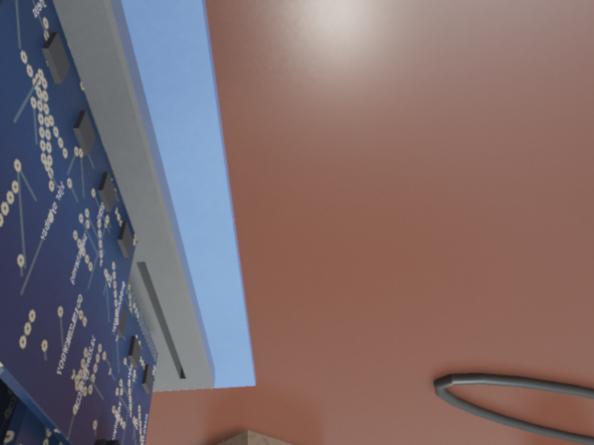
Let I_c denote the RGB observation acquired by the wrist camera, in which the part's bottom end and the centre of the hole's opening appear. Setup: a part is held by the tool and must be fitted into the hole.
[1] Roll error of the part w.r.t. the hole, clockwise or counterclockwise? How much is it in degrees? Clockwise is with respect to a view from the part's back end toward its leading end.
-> 0°
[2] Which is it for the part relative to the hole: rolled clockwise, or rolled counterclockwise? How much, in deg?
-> 0°
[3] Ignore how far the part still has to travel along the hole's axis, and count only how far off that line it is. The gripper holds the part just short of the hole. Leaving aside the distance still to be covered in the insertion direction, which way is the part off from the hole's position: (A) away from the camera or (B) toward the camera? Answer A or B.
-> B
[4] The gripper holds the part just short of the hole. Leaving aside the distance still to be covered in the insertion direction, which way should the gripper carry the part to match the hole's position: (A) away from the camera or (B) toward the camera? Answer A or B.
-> A
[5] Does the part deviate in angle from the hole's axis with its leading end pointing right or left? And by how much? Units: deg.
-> 0°
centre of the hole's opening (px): (165, 329)
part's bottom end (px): (128, 288)
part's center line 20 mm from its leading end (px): (113, 360)
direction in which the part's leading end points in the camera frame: [-0.06, -0.74, 0.67]
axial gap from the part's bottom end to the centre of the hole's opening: 6.0 mm
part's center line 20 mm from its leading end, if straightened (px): (113, 360)
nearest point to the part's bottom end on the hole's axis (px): (162, 347)
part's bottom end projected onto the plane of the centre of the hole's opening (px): (132, 269)
